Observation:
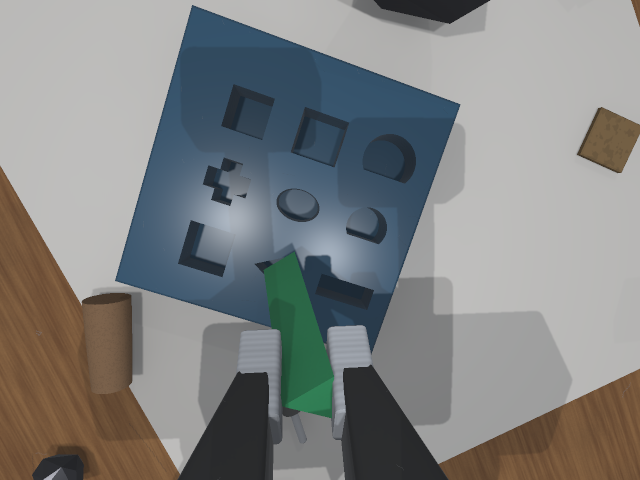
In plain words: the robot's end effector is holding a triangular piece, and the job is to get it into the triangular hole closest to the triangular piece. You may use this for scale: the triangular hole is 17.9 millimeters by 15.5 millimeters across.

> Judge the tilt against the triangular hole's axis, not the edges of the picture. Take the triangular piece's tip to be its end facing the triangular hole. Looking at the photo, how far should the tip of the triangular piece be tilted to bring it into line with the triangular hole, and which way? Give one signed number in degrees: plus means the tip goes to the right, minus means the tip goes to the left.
9°
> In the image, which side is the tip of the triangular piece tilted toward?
Left
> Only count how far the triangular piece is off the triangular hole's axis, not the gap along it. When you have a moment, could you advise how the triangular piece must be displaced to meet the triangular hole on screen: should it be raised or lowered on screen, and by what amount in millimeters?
Lowered, 3 mm
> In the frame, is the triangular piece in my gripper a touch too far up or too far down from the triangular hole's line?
up
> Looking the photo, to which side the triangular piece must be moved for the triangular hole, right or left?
Left
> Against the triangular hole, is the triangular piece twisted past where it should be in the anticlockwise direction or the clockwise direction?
anticlockwise
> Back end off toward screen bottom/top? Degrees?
Toward screen bottom, 19°
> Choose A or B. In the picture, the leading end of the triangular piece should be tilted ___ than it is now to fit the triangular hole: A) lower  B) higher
A
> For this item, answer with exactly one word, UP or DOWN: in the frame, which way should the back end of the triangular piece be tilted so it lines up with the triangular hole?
UP
